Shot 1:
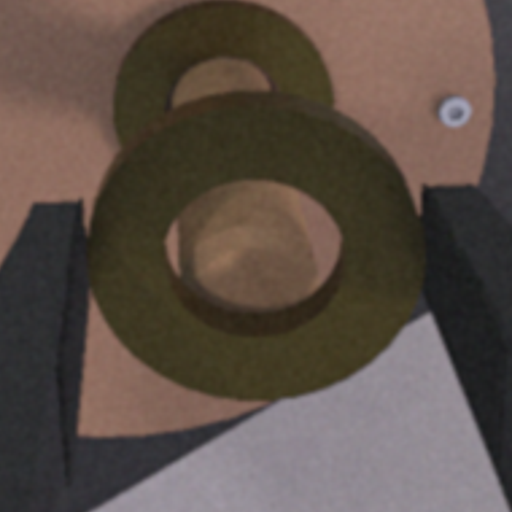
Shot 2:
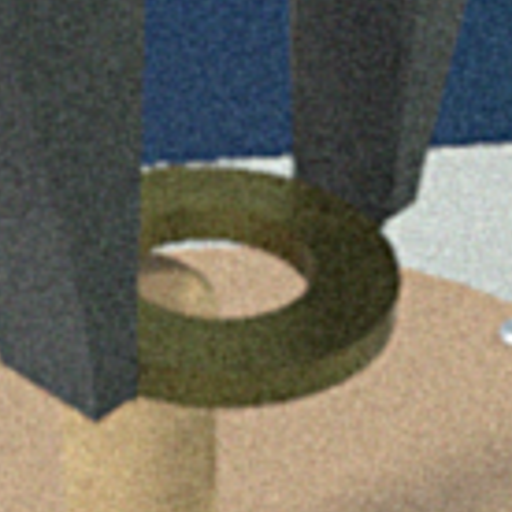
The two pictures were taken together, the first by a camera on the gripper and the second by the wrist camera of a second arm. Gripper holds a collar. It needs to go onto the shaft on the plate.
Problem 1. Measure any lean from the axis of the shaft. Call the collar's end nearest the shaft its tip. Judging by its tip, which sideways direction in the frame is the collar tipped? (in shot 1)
Right
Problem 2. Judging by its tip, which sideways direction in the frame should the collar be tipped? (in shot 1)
Left
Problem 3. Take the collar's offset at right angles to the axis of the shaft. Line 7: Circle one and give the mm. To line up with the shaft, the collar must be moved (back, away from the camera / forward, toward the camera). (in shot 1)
Back, away from the camera, 12 mm
